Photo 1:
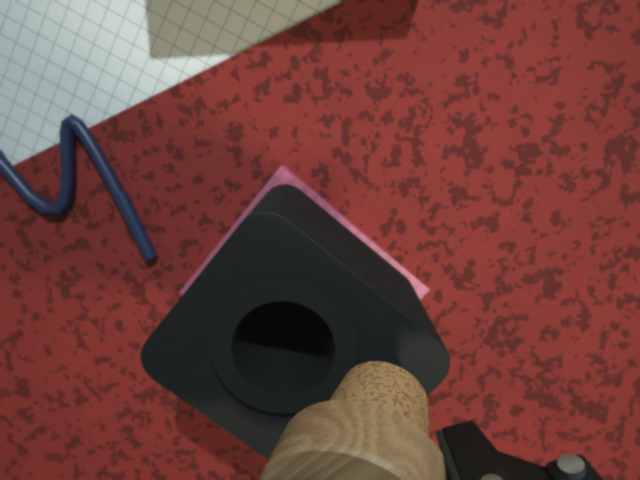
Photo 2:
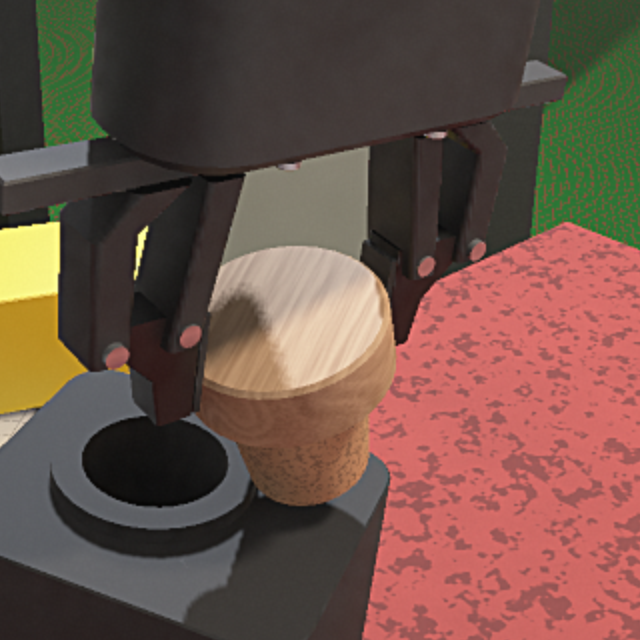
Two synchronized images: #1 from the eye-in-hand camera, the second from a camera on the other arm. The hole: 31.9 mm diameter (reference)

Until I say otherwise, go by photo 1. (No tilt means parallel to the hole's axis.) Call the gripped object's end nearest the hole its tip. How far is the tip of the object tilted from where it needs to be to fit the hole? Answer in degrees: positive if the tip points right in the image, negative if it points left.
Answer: +18°
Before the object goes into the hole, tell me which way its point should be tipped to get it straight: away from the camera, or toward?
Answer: Away
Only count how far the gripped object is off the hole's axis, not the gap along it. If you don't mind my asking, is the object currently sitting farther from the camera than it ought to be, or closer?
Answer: farther
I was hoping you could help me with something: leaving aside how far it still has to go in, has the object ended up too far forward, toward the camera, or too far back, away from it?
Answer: back
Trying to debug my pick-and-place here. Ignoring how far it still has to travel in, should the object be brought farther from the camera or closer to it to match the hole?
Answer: Closer
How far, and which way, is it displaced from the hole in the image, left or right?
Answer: 29.9 mm right
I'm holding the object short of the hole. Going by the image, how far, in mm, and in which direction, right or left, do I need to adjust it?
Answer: 29.9 mm, left
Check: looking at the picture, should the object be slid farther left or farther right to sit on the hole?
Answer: Farther left
